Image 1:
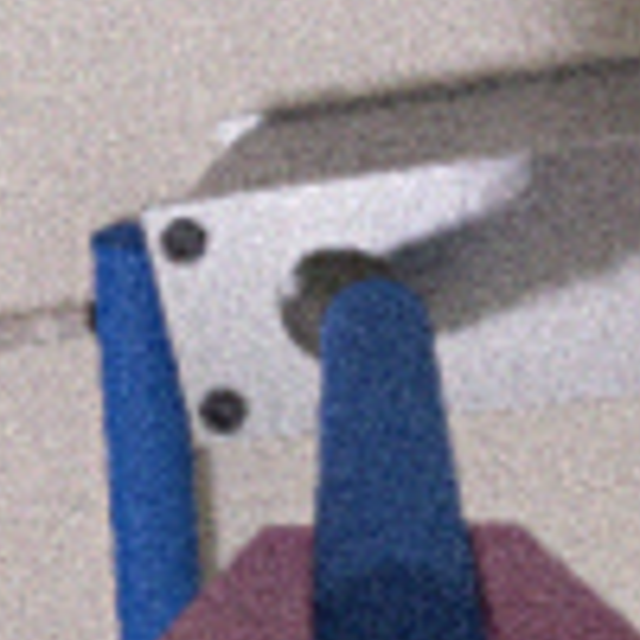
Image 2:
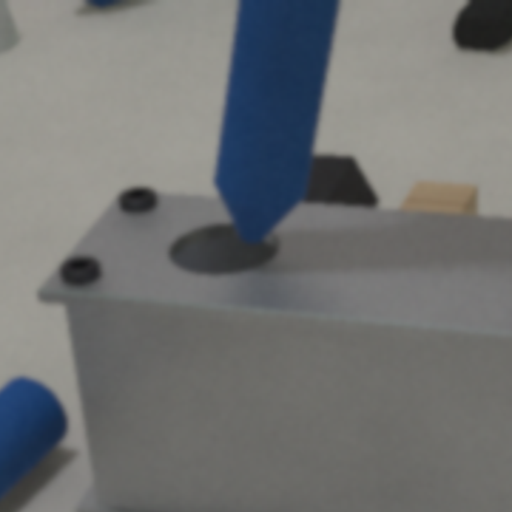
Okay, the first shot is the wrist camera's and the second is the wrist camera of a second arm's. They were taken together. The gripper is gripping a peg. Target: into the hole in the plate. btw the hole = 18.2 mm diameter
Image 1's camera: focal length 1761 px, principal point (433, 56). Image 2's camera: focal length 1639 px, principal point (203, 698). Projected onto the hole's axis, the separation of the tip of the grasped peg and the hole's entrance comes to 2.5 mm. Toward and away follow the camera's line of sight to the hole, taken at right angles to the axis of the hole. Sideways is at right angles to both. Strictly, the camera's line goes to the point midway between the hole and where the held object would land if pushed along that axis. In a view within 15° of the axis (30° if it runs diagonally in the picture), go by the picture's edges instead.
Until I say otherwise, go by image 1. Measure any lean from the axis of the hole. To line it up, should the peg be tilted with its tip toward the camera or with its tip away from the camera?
Tilt it 10° with its tip toward the camera.
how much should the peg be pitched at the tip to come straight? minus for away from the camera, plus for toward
+10°
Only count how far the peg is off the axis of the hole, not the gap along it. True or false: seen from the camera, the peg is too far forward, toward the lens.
True
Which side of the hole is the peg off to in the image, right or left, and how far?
Right, 4.6 mm
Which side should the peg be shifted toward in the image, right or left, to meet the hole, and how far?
Left, 4.6 mm
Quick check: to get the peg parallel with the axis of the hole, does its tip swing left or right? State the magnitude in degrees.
8 degrees right
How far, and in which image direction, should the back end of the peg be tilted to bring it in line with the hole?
8° to the left
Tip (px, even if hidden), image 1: (375, 313)
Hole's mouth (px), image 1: (342, 307)
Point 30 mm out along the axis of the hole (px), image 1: (295, 400)
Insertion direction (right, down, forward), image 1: [0.14, -0.24, 0.96]
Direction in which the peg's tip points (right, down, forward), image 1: [-0.05, -0.15, 0.99]
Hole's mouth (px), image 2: (224, 248)
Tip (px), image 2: (251, 238)
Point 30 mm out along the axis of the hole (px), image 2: (207, 64)
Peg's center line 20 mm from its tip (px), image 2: (270, 118)
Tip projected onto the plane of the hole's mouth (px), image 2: (252, 252)
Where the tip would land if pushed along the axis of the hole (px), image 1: (378, 306)
